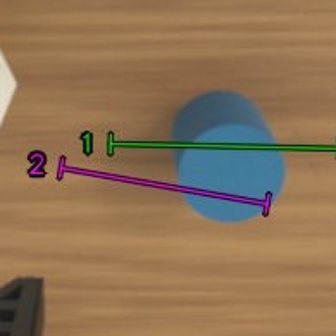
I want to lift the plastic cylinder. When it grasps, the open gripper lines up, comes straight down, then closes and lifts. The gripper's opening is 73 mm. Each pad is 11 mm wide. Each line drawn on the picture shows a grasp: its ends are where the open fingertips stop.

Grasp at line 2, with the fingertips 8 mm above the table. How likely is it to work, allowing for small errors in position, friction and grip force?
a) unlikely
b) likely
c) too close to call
a
